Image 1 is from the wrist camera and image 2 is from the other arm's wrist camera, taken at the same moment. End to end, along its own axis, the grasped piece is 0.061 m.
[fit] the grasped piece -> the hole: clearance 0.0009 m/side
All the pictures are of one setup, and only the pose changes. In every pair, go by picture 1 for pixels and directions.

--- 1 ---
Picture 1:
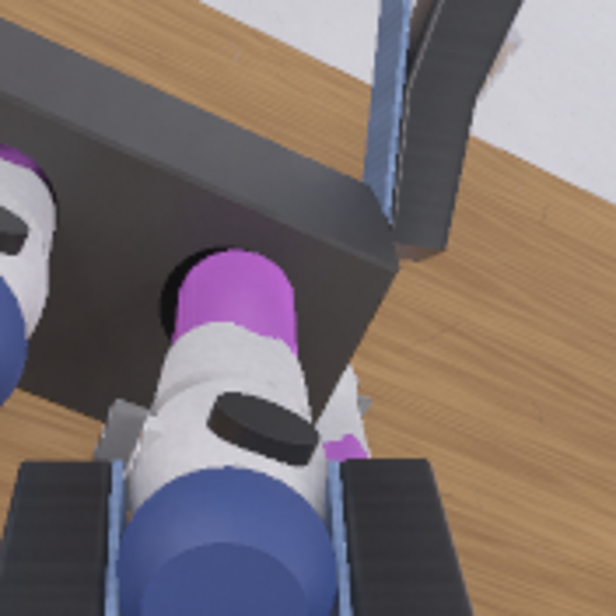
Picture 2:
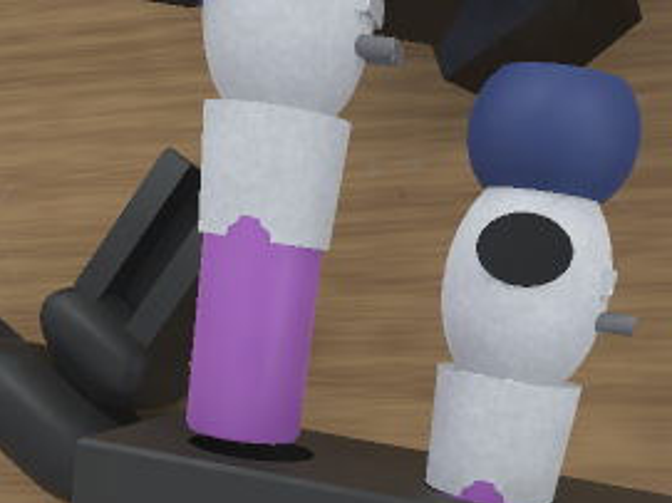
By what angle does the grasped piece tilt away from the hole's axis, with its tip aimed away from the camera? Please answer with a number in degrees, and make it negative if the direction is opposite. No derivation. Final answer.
0
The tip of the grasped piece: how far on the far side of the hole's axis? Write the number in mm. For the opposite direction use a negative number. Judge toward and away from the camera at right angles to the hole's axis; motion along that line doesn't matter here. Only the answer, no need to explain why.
-1.3
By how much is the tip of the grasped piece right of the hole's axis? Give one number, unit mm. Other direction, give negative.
1.3
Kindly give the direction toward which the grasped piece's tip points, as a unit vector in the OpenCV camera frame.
[0.02, -0.49, 0.87]

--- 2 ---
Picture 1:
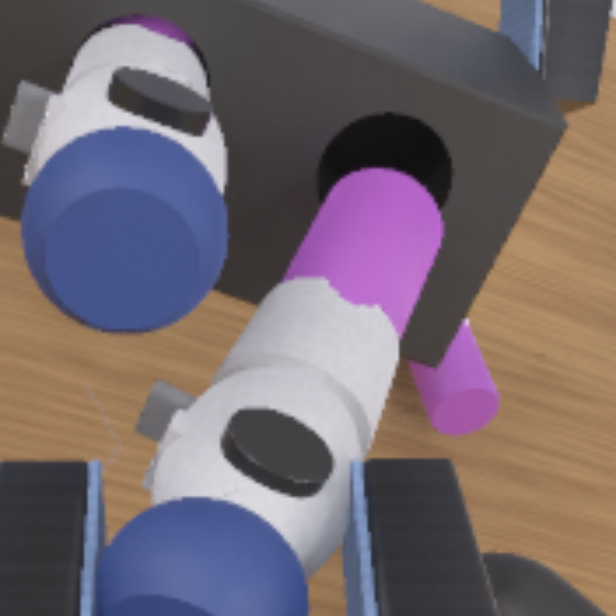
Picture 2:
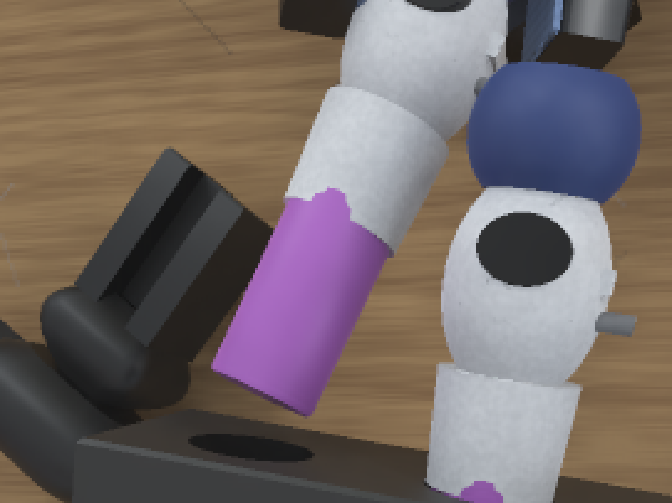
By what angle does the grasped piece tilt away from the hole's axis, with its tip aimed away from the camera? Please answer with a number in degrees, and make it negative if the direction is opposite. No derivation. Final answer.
-4
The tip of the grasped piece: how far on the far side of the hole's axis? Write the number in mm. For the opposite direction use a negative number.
1.9
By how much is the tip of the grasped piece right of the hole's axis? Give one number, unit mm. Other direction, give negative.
-1.1
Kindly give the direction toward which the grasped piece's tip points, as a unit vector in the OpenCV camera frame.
[0.32, -0.66, 0.68]

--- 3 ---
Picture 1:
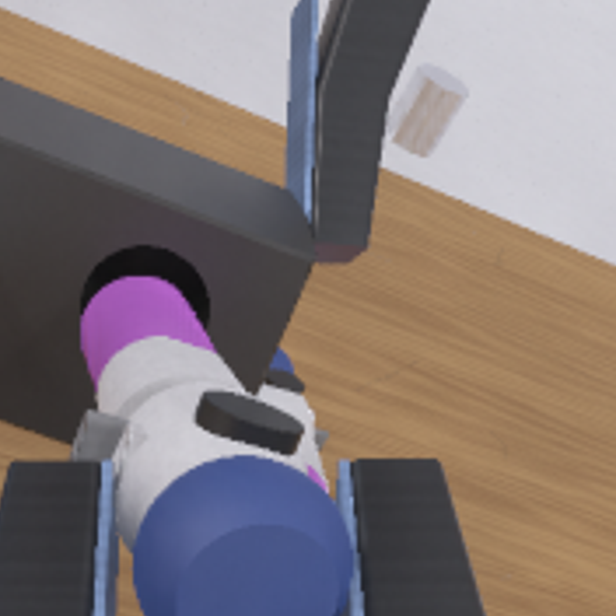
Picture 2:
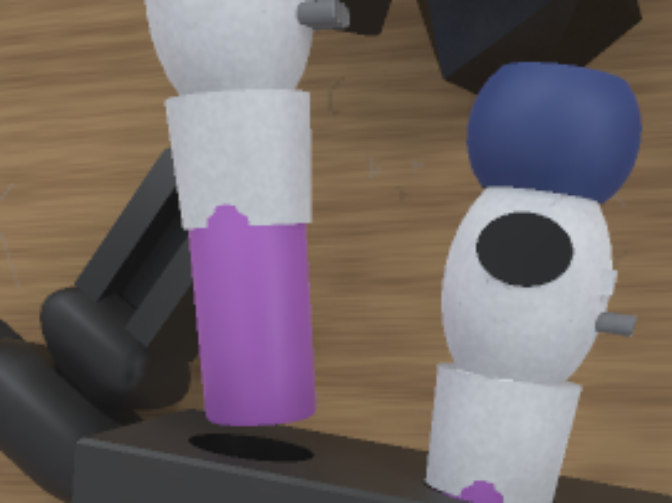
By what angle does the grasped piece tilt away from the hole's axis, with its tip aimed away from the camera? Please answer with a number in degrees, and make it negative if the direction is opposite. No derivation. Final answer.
2
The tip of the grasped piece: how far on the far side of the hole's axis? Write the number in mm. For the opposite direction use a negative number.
1.4
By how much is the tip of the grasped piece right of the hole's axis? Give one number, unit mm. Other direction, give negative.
-0.6
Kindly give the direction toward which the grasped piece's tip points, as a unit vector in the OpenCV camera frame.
[-0.20, -0.43, 0.88]

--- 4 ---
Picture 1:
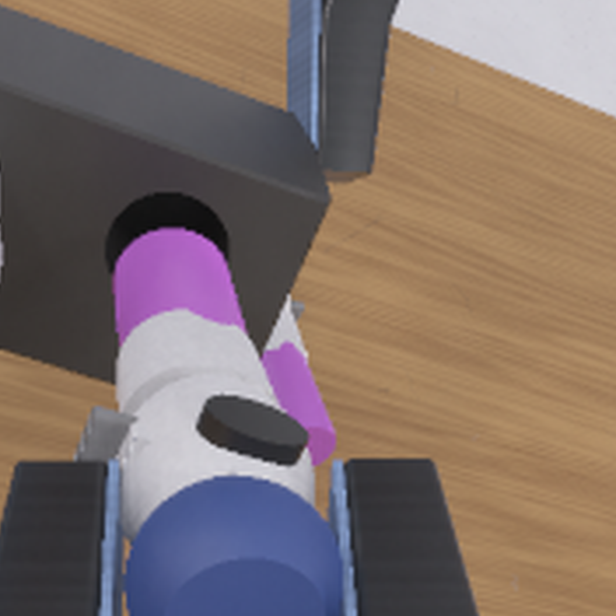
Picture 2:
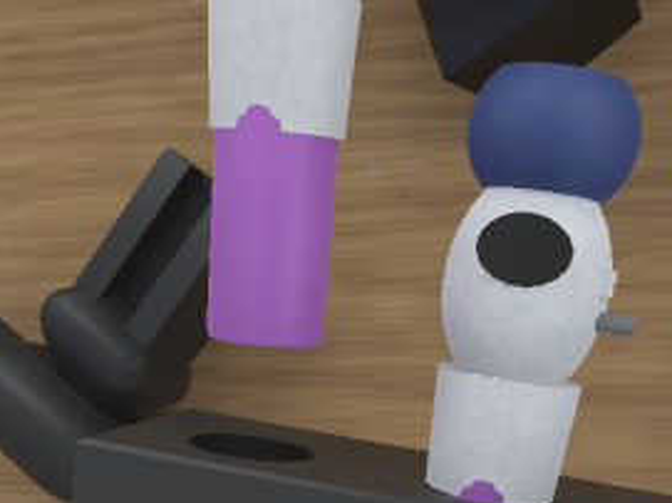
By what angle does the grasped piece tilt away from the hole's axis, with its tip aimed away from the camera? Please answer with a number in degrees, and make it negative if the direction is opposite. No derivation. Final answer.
1
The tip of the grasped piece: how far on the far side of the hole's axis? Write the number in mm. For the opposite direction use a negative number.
-1.9
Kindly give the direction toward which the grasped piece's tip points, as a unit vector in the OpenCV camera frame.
[-0.12, -0.54, 0.83]
